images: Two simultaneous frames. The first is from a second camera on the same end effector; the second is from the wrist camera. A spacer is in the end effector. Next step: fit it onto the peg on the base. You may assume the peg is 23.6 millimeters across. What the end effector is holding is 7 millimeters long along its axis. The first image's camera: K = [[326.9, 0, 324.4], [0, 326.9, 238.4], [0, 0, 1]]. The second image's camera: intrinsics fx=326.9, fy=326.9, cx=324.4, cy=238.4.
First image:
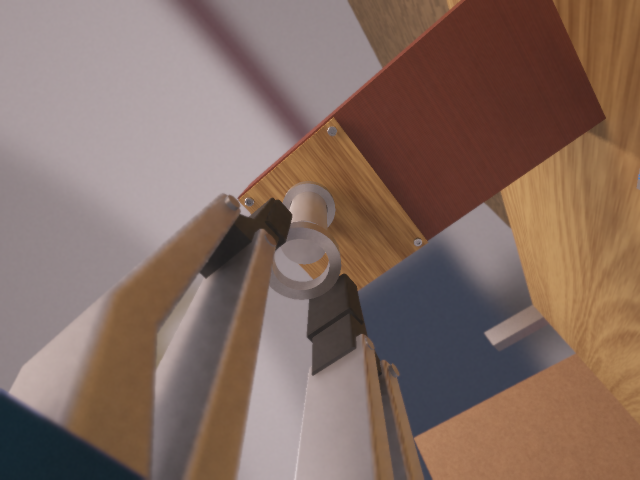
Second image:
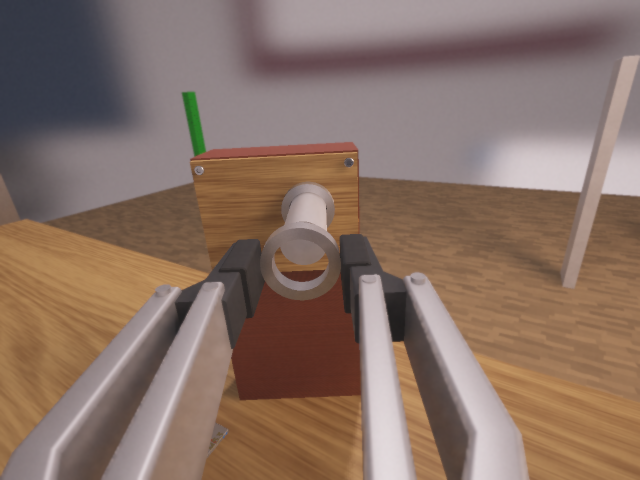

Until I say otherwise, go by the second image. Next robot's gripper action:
It's lined up and straight, so push it straight on.

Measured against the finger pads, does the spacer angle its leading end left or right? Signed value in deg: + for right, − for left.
0.0

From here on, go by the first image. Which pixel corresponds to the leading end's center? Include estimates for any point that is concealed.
(301, 257)

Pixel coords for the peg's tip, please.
(304, 243)

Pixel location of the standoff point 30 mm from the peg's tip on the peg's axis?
(300, 272)

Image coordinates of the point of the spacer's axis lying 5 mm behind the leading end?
(301, 262)

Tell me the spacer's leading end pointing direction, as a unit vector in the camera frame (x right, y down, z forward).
[-0.01, -0.39, 0.92]

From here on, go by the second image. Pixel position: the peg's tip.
(303, 243)

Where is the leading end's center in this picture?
(301, 258)

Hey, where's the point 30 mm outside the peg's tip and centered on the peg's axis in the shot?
(299, 273)

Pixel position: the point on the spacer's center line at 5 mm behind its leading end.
(300, 263)

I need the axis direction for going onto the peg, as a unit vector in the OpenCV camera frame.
[-0.01, -0.39, 0.92]

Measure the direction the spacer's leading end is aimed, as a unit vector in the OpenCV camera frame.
[-0.01, -0.39, 0.92]

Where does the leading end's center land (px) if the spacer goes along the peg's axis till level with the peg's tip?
(303, 243)

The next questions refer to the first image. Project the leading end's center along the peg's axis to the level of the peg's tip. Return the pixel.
(303, 243)
